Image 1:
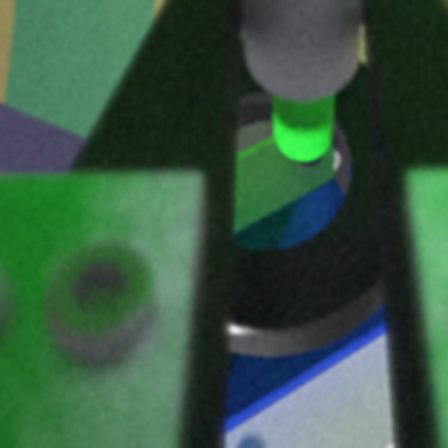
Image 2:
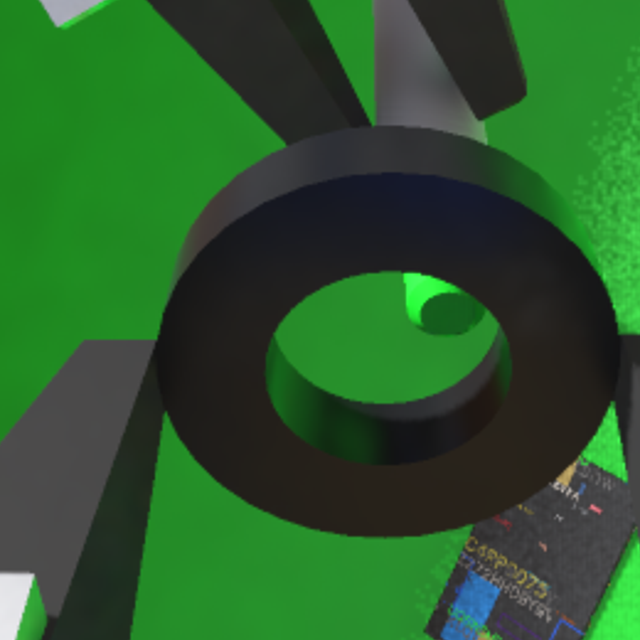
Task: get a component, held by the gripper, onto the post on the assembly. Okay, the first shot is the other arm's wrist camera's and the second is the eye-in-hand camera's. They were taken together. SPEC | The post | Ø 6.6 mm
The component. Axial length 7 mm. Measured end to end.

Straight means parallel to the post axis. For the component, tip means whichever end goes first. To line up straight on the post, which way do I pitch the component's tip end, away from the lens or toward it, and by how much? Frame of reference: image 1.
Toward the lens, 2°
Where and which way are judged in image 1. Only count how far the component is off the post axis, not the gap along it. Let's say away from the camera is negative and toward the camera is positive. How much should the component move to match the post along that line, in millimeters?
-2.9 mm
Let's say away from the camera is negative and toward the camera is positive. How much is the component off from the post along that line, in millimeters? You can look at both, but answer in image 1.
+2.9 mm
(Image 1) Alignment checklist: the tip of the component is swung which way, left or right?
left
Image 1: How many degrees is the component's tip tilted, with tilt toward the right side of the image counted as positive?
-2°
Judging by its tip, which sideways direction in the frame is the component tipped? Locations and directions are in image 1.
Left
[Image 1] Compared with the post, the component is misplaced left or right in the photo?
Left
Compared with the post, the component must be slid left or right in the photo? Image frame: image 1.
Right
